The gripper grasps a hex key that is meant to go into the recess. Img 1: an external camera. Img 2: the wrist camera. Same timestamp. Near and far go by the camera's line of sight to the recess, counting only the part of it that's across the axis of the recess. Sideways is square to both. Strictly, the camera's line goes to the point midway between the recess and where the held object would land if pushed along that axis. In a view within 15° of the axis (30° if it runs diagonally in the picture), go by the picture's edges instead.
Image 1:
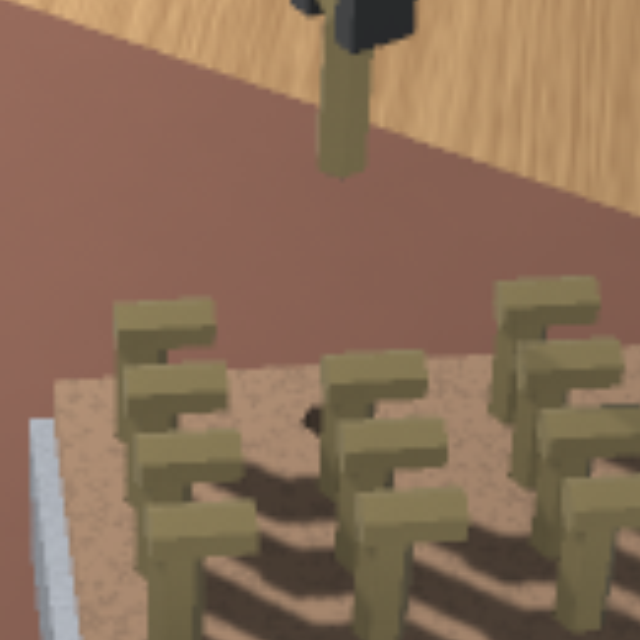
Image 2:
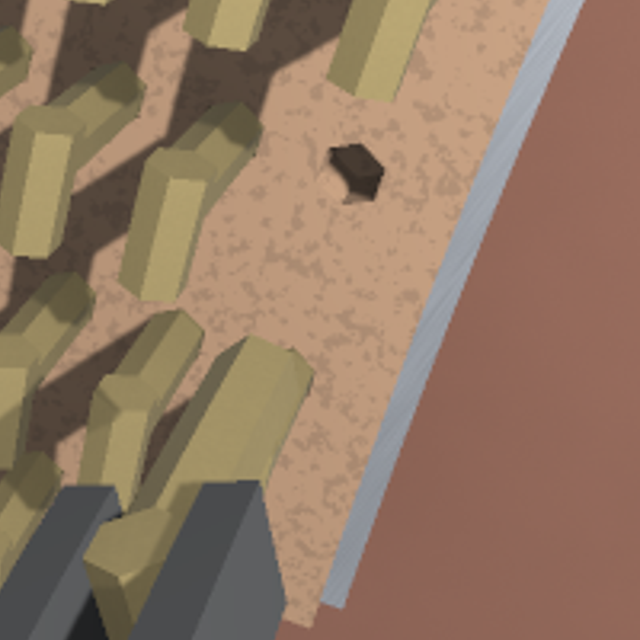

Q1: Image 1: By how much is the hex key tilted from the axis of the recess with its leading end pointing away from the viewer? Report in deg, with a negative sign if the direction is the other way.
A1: 0
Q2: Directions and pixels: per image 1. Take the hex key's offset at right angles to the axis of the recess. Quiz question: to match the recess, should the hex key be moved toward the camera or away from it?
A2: Toward it
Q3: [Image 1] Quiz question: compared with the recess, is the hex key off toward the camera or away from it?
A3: Away from it
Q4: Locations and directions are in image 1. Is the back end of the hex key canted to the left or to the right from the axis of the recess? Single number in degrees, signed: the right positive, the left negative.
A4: 0
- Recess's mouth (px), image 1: [328, 420]
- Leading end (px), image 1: [340, 165]
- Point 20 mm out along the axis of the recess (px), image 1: [333, 336]
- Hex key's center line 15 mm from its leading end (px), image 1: [345, 93]
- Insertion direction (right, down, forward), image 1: [-0.01, 0.79, 0.61]
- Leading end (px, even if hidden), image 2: [259, 371]
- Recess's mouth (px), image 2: [350, 174]
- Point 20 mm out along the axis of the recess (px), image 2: [317, 229]
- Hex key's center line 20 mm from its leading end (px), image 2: [204, 477]
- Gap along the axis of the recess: 56.1 mm
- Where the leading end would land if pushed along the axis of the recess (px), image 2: [365, 179]
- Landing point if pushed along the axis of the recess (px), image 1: [325, 413]
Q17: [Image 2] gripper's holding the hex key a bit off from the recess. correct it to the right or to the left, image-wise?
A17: to the left
